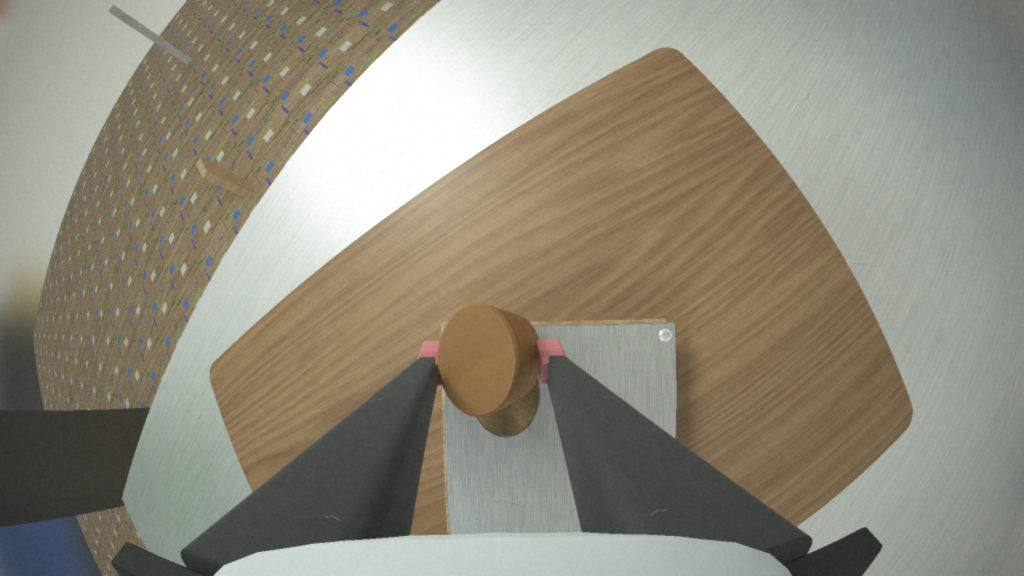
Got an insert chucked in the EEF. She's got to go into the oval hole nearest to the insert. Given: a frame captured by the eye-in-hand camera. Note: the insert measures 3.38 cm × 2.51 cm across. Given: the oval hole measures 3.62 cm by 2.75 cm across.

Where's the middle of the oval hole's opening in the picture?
(505, 393)
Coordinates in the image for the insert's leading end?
(510, 356)
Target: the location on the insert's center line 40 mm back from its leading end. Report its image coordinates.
(477, 360)
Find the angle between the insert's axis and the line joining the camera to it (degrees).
14°
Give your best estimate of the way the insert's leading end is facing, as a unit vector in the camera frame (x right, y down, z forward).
[0.24, 0.13, 0.96]
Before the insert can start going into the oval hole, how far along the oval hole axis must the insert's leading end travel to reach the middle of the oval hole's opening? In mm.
Hard to tell when looking along the axis: probably 0 to 12 mm. A side view would help.
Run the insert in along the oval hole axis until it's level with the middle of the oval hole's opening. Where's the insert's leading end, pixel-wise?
(509, 356)
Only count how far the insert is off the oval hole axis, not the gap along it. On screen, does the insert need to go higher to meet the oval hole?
No
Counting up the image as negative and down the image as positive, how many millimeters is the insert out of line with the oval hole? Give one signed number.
-15 mm
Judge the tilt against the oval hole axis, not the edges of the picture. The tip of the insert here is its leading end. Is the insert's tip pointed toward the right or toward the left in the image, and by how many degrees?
Toward the right, 17°
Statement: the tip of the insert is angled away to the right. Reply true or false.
true
